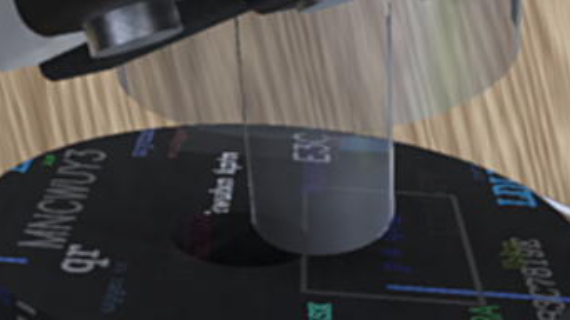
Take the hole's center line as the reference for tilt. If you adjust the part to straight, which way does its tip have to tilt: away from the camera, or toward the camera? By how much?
Toward the camera, 9 degrees

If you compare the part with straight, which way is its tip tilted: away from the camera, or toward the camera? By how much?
Away from the camera, 9 degrees

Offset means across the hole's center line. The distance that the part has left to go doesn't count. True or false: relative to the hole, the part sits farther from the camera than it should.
False

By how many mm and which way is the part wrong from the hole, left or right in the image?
7.5 mm right

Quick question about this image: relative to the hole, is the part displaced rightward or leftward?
It's displaced rightward.

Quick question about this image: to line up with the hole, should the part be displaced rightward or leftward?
It should be displaced leftward.

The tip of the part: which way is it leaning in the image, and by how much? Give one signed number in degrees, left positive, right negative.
-7°

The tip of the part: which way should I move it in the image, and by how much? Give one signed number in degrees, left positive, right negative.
7°

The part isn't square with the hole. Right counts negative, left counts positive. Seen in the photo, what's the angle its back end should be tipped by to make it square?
-7°
